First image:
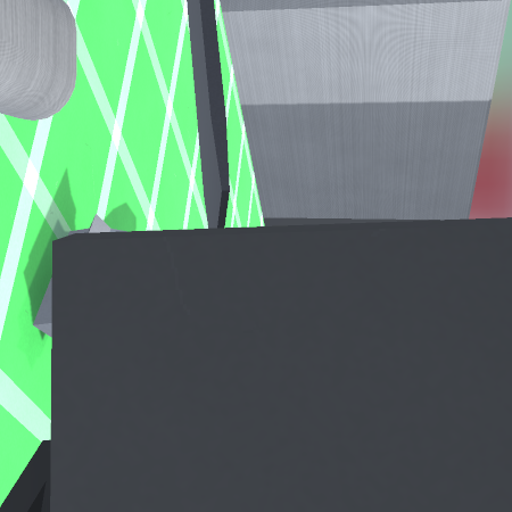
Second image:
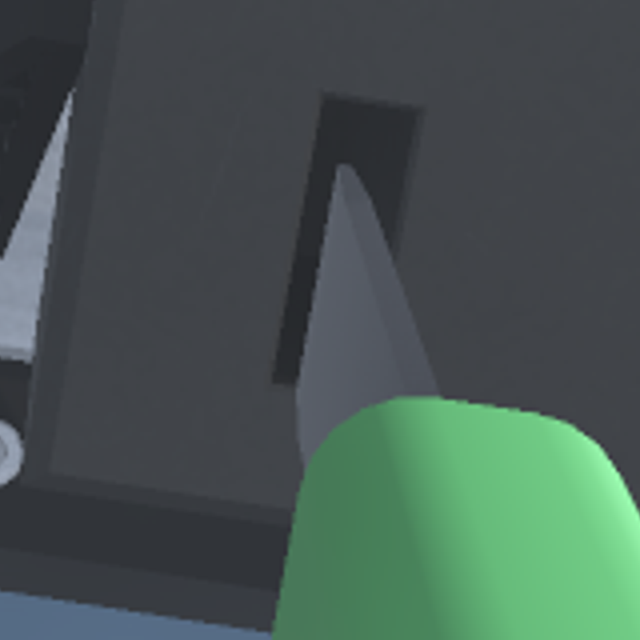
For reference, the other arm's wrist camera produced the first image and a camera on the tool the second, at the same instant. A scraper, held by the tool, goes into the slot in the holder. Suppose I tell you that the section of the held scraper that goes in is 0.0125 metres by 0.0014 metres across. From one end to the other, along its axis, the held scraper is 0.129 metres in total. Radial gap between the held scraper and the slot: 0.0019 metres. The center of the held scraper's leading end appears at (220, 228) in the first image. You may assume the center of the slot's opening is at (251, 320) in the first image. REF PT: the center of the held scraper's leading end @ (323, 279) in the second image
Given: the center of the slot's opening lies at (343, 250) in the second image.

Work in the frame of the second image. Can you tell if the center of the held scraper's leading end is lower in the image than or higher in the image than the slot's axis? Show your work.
Leading end at (323, 279), slot at (343, 250)
Gap along the axis ≈ 9.8 mm
Pushed straight in, it lands at (312, 236)
Its miss has a component of 14.1 px toward the top of the picture
Scale that way ≈ 17.73 px/mm
Offset = 14.1 / 17.73 = 0.8 mm
Final answer: Higher
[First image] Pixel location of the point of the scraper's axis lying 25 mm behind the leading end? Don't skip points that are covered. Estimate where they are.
(201, 27)
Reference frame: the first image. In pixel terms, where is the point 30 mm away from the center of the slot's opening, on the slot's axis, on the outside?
(223, 57)
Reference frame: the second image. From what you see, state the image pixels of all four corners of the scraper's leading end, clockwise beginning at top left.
(338, 163), (351, 165), (309, 393), (296, 391)
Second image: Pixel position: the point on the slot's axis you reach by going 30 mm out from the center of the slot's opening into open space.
(389, 403)
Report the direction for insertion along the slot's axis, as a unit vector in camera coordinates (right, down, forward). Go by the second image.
[0.01, -0.28, 0.96]
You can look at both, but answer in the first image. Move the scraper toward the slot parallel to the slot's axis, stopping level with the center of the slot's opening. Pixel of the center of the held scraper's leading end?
(229, 323)
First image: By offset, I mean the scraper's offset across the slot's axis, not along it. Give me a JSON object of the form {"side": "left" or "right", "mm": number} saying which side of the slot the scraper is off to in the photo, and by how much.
{"side": "left", "mm": 1.9}
